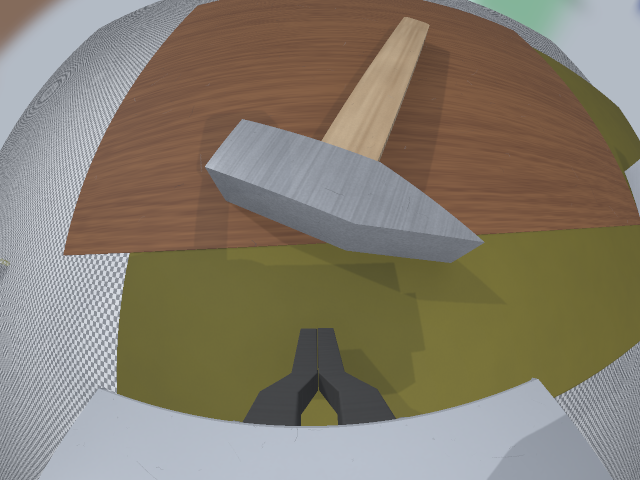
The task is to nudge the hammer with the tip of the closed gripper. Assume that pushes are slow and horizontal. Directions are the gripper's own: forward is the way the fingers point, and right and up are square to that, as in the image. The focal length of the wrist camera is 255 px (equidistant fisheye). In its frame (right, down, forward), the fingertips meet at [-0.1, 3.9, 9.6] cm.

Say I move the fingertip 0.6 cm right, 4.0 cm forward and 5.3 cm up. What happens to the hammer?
It slides along with almost no turn.
